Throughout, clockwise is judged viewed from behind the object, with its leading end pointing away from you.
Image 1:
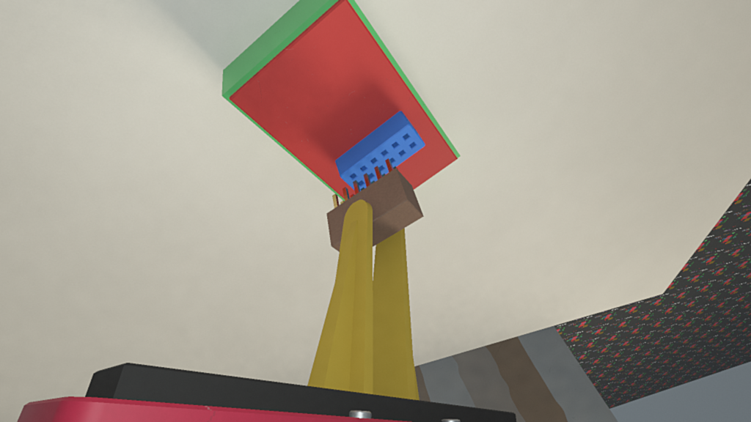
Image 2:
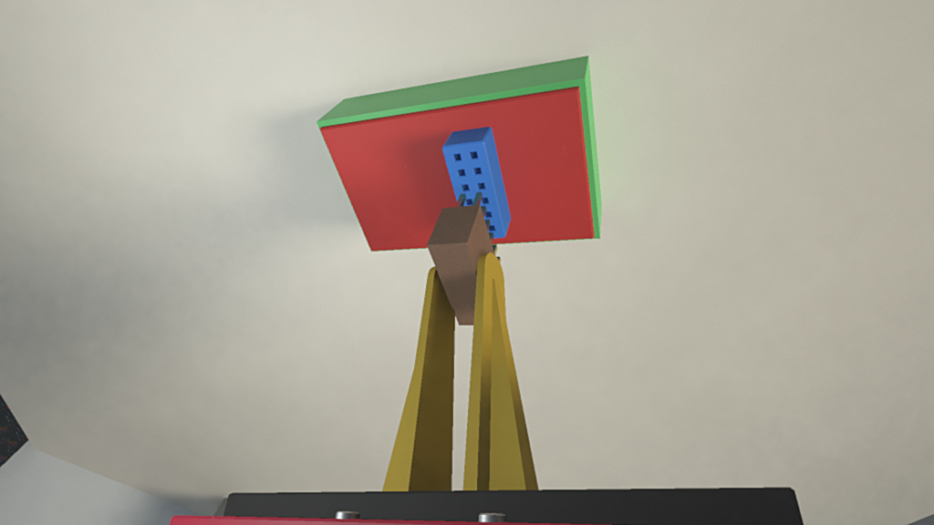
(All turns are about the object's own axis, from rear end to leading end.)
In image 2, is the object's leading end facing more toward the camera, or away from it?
away
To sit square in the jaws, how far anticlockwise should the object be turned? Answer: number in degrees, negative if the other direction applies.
12.0
